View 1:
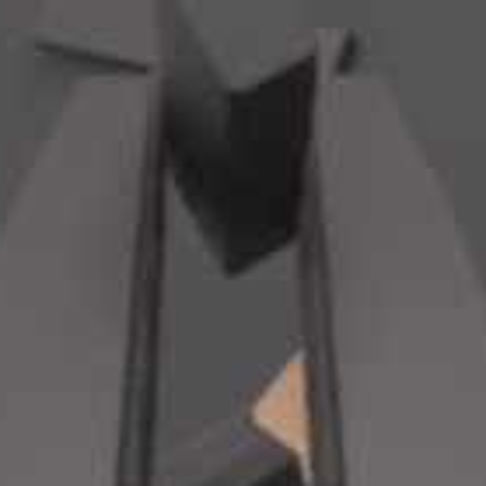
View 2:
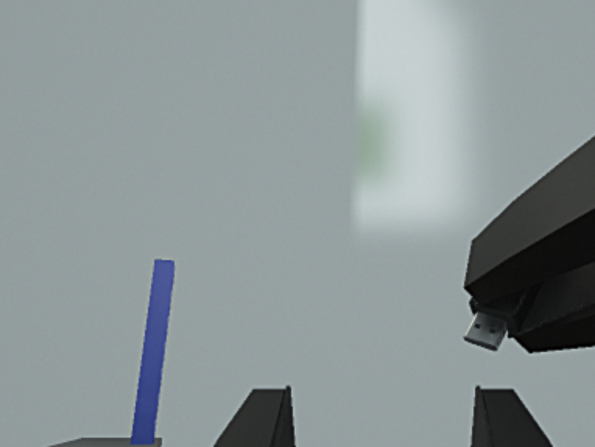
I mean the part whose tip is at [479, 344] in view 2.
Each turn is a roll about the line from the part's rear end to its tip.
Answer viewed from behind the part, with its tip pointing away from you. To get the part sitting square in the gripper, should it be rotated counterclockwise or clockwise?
Clockwise

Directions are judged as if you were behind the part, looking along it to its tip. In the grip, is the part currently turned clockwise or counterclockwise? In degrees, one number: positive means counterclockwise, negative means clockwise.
30

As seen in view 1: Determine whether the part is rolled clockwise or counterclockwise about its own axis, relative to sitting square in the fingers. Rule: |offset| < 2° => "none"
Counterclockwise

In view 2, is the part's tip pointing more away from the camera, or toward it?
Toward
